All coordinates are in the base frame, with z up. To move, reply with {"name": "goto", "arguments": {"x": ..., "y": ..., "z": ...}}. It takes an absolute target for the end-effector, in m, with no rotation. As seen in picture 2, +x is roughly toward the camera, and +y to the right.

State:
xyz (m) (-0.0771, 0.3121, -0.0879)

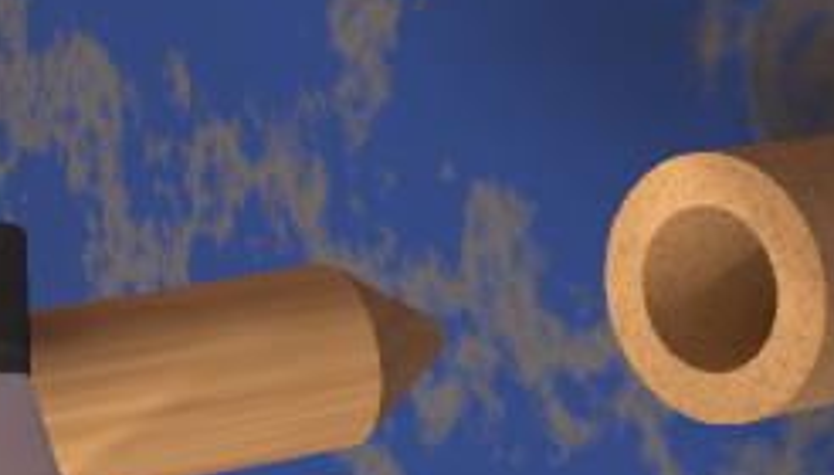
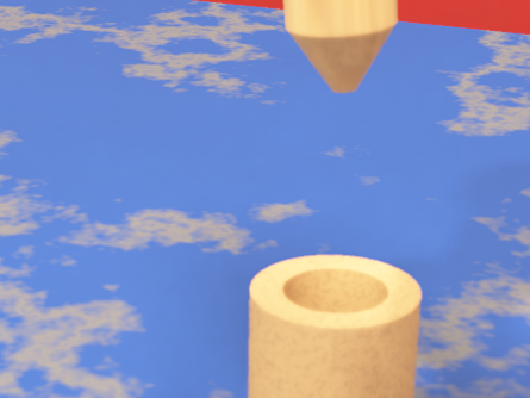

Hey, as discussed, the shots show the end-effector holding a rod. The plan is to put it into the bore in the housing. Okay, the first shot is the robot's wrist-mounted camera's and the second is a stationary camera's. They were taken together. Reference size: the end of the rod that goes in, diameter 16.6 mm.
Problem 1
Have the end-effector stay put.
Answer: {"name": "goto", "arguments": {"x": -0.0771, "y": 0.3121, "z": -0.0879}}
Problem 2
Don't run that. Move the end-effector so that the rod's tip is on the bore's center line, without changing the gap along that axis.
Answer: {"name": "goto", "arguments": {"x": -0.0771, "y": 0.3120, "z": -0.0879}}
